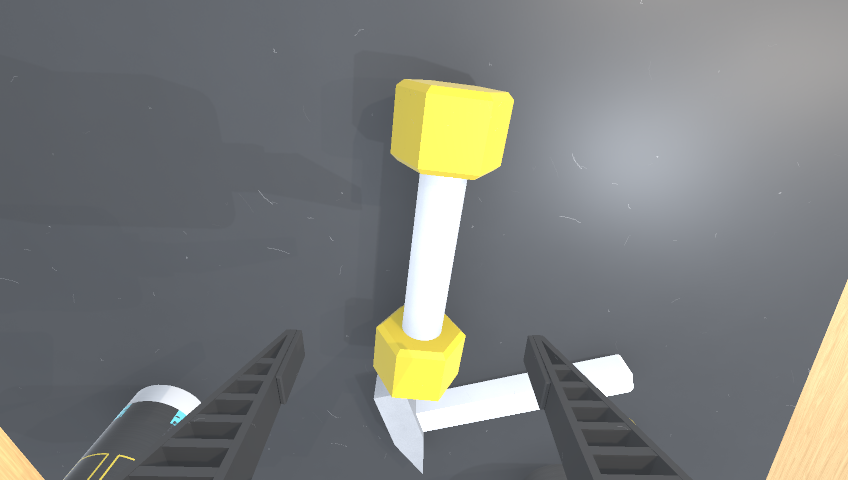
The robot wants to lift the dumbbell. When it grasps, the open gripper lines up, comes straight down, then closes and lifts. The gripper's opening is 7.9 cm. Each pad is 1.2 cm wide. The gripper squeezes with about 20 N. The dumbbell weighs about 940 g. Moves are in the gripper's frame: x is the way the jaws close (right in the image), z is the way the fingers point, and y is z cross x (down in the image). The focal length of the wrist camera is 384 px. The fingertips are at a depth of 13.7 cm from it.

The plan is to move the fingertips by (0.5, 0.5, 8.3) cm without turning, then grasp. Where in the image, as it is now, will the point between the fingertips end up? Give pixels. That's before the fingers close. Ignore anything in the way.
(426, 251)

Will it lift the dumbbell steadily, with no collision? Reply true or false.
true

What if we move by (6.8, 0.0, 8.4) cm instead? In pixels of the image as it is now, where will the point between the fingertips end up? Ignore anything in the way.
(539, 246)

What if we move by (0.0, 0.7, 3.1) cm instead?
(416, 309)

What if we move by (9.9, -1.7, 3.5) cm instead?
(649, 263)

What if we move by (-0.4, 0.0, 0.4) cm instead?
(404, 337)
